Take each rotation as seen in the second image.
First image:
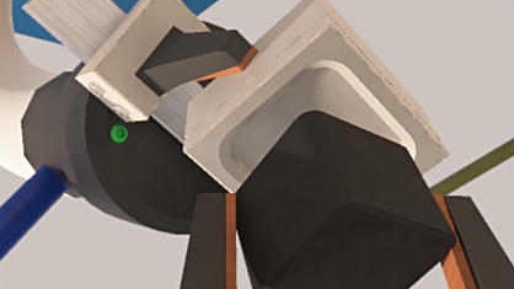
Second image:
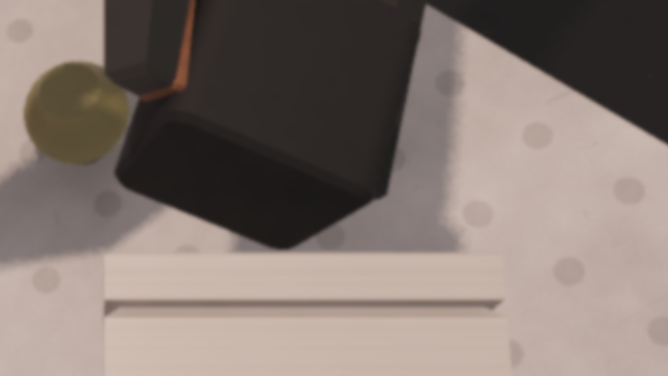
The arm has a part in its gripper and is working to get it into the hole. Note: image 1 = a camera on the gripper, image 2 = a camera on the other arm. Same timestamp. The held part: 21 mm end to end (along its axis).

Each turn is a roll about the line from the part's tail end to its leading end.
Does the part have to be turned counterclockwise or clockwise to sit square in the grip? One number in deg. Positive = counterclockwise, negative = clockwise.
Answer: -32
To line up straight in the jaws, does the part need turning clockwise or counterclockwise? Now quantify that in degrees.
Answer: Clockwise, 32 degrees
